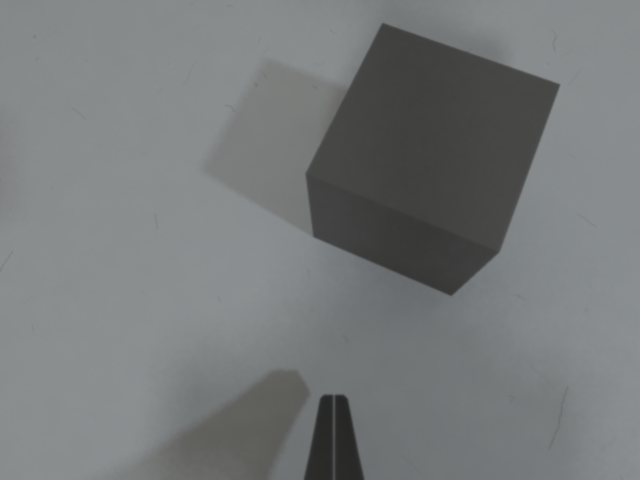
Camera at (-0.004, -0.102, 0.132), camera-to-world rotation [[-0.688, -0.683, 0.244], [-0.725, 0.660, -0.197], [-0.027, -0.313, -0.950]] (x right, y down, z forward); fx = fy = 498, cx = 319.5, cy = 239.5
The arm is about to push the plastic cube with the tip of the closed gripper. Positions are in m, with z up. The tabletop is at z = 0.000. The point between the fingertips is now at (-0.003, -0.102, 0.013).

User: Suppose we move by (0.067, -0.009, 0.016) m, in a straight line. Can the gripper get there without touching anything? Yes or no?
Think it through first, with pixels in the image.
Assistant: Path of the gripper's tip: (333, 401) to (162, 154)
Height above the table: 0.013 m to 0.029 m
Nothing is in the way.
Answer: Yes

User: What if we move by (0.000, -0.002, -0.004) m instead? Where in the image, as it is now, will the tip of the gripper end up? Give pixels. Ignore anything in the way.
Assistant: (340, 393)
